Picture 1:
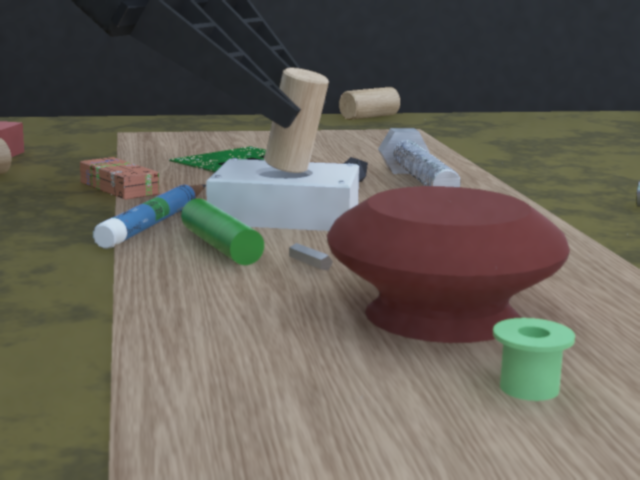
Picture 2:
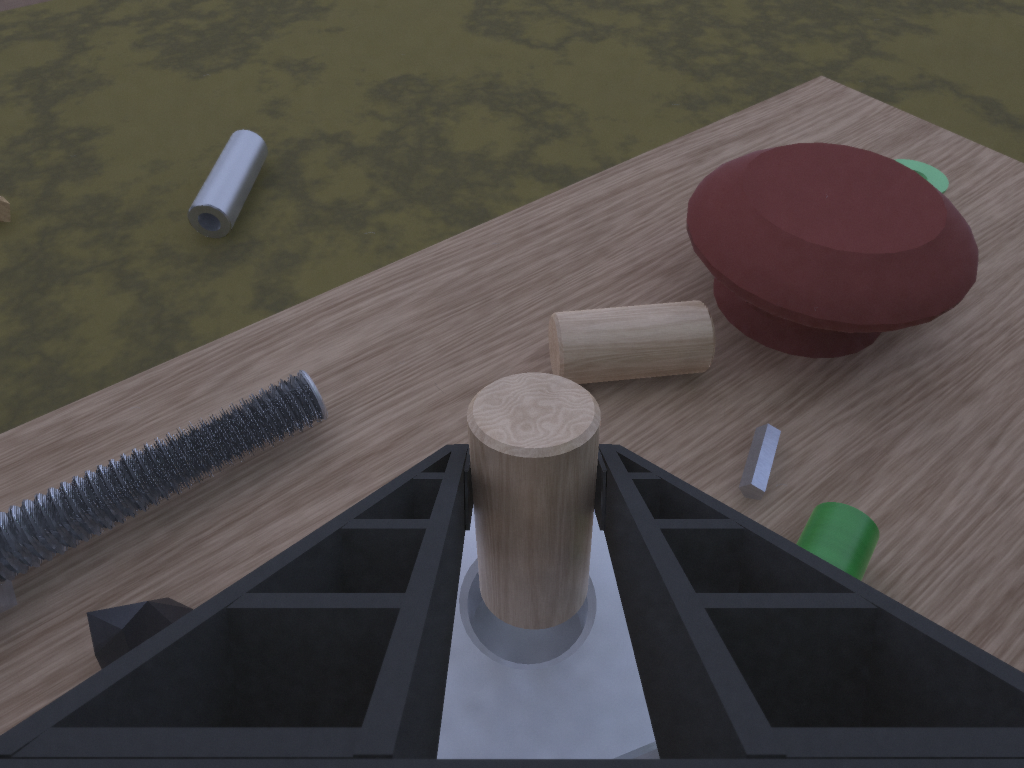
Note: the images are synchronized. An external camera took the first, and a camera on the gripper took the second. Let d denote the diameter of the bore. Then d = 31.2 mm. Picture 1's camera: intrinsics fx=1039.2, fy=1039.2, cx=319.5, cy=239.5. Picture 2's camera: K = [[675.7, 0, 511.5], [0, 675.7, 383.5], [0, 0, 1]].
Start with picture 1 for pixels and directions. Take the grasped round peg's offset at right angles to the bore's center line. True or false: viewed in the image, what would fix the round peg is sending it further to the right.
False

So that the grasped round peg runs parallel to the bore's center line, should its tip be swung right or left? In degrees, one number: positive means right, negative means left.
11.7

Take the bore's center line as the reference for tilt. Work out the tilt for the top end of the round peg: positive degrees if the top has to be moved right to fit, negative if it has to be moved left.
-11.7°

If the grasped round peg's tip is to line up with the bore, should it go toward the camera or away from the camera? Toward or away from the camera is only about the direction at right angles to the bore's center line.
away

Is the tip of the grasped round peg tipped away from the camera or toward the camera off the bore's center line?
away

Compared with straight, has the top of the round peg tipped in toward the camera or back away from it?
It has tipped 5.1 degrees in toward the camera.
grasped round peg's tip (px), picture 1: (285, 165)
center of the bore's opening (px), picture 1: (284, 172)
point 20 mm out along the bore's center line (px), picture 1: (284, 139)
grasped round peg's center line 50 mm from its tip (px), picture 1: (303, 85)
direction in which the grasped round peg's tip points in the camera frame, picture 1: [-0.23, 0.91, 0.34]
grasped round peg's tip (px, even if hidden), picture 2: (533, 584)
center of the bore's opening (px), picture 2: (527, 599)
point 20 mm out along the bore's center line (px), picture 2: (529, 563)
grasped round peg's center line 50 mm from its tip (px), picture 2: (533, 433)
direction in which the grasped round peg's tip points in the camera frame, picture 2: [0.02, 0.81, 0.59]
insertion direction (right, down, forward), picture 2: [0.00, 0.66, 0.75]
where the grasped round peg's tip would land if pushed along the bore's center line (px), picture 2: (533, 592)
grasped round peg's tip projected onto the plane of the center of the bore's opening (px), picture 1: (285, 173)

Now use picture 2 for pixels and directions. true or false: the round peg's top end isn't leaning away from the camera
false
